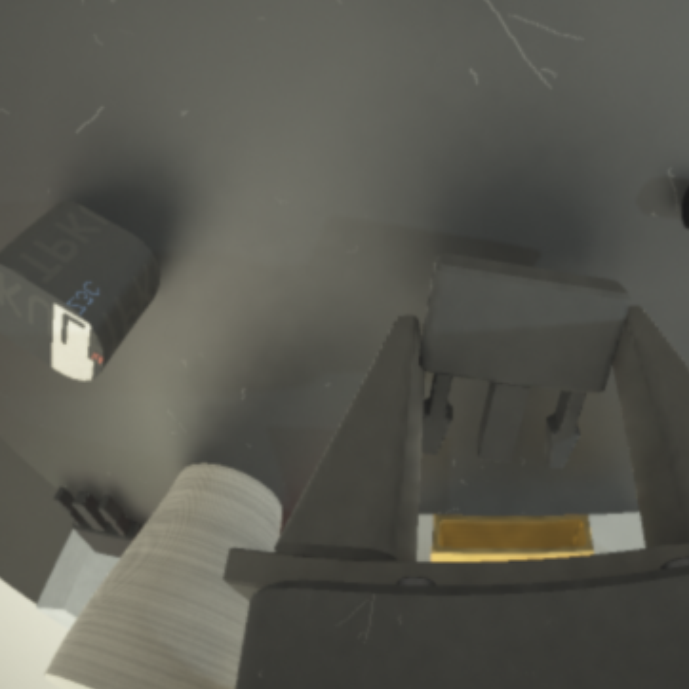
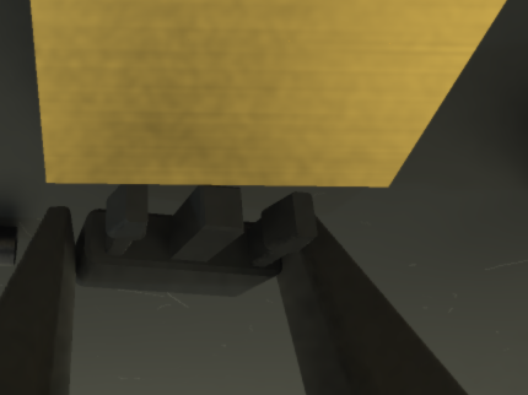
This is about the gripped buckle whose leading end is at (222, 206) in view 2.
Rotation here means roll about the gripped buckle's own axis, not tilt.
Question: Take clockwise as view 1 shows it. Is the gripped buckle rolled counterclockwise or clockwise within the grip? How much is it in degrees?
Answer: counterclockwise, 3 degrees
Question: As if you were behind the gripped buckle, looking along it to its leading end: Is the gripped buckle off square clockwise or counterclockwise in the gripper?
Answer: counterclockwise
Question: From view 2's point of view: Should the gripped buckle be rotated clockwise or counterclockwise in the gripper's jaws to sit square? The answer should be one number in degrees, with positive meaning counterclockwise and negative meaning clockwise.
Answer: +3
